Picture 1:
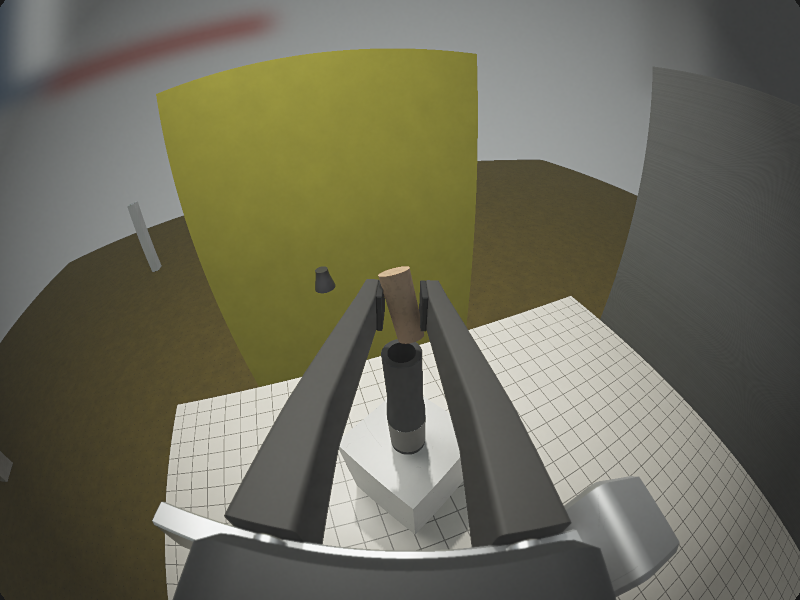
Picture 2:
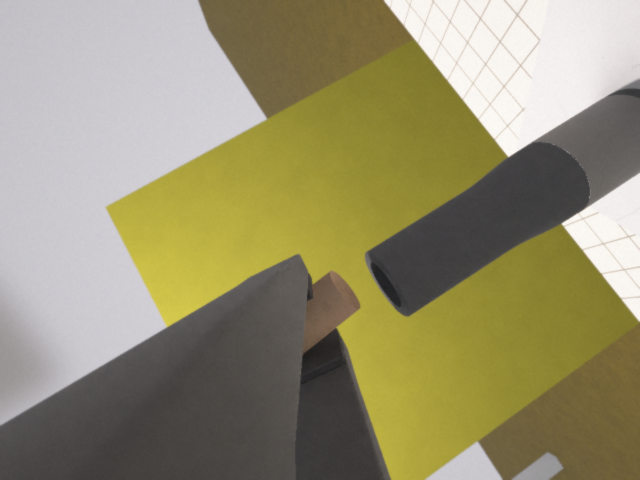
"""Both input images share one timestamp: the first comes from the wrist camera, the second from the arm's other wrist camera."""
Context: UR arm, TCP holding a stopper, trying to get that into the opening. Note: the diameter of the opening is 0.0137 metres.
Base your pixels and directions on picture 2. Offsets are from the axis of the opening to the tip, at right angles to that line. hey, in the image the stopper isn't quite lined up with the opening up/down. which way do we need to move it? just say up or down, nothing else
down
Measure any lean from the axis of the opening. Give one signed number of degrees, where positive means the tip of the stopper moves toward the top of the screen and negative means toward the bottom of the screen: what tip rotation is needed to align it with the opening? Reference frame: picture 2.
-5.0
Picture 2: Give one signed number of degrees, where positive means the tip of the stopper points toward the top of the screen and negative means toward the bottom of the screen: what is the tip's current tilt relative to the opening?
5.0
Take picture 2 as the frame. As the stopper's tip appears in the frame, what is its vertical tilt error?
Tip tilted up
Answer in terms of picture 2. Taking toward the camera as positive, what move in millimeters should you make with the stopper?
-2 mm
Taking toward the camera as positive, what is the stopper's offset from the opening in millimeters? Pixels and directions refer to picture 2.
2 mm
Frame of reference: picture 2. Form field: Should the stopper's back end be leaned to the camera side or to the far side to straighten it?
The back end should be leaned 20.8° to the camera side.
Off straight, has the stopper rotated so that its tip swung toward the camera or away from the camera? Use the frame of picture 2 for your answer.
Toward the camera
